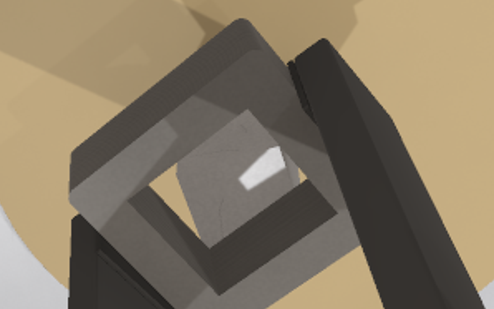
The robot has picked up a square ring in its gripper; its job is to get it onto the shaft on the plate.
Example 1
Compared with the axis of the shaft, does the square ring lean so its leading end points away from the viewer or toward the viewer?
away
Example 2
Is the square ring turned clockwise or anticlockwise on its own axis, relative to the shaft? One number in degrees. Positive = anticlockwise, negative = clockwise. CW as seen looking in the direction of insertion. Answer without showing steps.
20
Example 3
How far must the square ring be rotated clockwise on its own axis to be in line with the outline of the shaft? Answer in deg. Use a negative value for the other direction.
20
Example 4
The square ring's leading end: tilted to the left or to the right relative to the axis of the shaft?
left
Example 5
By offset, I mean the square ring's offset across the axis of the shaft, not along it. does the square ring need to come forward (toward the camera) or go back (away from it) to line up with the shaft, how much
back, 11 mm
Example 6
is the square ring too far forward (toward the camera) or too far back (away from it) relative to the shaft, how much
too far forward, 11 mm
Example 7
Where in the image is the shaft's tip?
[242, 204]
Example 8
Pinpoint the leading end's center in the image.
[221, 164]
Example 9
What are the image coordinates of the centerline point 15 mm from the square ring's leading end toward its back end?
[230, 200]
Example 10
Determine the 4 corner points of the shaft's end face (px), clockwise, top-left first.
[175, 174], [278, 146], [307, 234], [208, 259]
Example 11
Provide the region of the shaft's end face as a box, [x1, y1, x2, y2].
[175, 146, 307, 259]
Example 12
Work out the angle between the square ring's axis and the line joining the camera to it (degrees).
27°
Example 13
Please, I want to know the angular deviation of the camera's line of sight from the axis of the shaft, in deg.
30°
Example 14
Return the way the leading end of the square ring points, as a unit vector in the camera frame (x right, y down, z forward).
[0.02, -0.47, 0.88]
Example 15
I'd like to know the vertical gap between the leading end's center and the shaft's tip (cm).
0.3 cm
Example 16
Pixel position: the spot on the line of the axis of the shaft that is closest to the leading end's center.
[242, 213]
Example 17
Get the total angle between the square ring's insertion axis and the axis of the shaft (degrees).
7°
